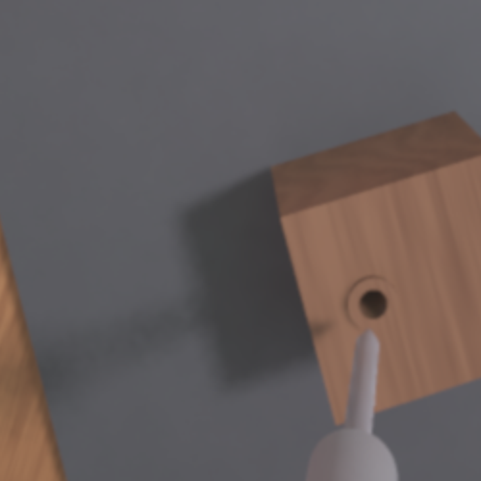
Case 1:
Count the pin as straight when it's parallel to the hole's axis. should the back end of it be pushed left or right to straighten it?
right
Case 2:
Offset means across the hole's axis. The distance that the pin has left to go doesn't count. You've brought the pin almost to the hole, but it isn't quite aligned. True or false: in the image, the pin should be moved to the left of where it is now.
False
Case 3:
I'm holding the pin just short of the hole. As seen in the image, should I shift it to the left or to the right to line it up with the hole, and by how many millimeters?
To the right, 2.0 mm
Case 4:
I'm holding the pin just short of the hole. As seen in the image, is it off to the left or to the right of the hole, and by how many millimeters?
To the left, 2.0 mm
